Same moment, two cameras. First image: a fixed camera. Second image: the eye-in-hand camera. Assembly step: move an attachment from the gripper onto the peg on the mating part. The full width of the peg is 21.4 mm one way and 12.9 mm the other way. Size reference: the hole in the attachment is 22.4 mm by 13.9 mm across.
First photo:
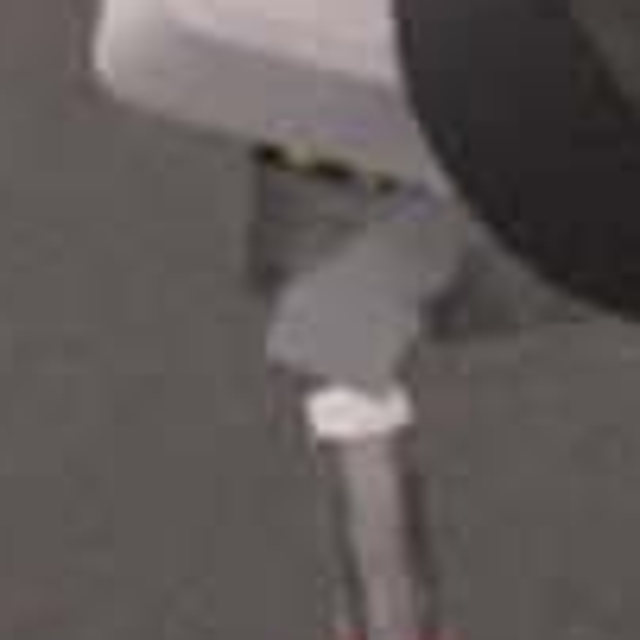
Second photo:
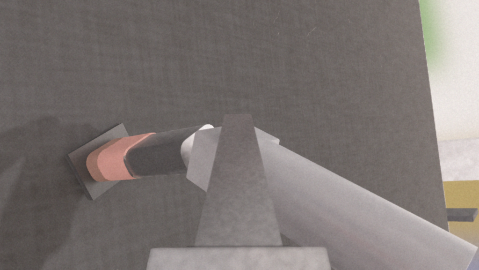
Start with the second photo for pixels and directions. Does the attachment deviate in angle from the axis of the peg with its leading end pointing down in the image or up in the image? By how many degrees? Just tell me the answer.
29 degrees up

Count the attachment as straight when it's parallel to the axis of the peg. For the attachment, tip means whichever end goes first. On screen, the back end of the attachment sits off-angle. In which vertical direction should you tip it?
Up

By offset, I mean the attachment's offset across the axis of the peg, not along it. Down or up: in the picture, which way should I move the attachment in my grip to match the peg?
up

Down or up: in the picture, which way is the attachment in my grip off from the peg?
down

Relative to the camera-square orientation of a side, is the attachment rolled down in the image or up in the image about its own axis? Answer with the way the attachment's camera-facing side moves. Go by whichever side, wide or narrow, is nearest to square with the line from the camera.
Down

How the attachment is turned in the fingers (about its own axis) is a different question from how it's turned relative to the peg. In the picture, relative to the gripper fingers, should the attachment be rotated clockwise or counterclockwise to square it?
It should be rotated counterclockwise.

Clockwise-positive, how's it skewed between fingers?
+19°

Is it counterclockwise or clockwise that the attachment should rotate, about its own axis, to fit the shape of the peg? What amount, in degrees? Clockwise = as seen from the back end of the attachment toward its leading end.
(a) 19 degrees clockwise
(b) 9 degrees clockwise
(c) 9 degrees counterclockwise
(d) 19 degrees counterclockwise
d

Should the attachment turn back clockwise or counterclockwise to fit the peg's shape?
counterclockwise

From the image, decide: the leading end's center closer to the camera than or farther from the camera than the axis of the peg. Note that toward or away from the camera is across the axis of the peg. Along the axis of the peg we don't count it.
Closer

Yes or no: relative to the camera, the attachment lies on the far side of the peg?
No

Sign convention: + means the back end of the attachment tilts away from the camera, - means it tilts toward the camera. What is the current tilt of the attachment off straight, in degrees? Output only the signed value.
-2

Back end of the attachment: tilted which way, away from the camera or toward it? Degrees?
Toward the camera, 2°
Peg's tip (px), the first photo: (358, 409)
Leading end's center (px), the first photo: (345, 342)
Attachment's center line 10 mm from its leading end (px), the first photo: (369, 278)
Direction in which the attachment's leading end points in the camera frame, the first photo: [-0.36, 0.75, 0.56]
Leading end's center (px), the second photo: (217, 149)
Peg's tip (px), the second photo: (201, 148)
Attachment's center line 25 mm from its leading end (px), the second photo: (274, 182)
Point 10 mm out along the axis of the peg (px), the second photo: (222, 145)
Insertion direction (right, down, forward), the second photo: [-0.79, 0.11, 0.61]
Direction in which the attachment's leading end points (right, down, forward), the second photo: [-0.73, -0.39, 0.57]
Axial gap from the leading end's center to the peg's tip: 10.7 mm
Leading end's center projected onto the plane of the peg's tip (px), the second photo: (195, 151)
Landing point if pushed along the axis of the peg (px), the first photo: (357, 418)
